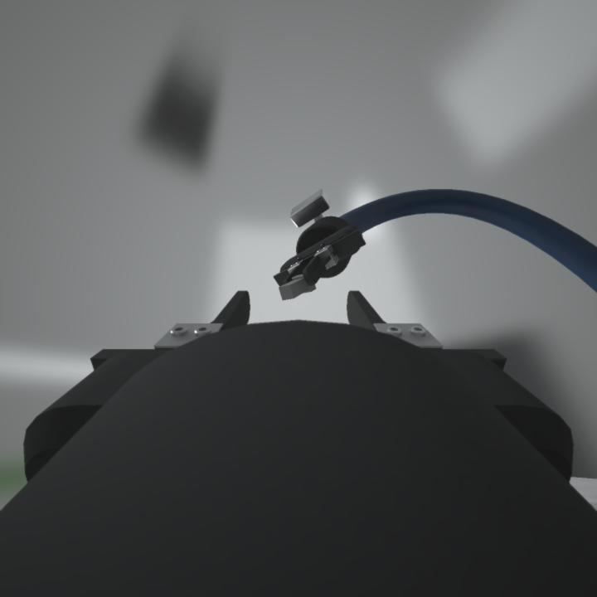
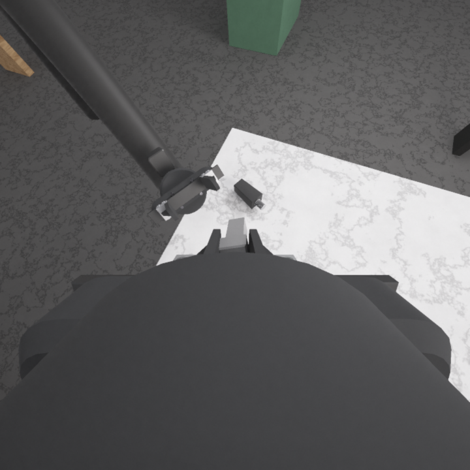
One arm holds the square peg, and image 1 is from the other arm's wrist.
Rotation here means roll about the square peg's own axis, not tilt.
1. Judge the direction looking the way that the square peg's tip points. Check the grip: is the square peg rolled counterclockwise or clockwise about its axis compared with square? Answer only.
Counterclockwise
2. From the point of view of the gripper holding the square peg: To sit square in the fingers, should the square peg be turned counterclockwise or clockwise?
Clockwise
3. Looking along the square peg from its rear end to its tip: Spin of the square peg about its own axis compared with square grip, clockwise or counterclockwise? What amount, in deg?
12.5° counterclockwise
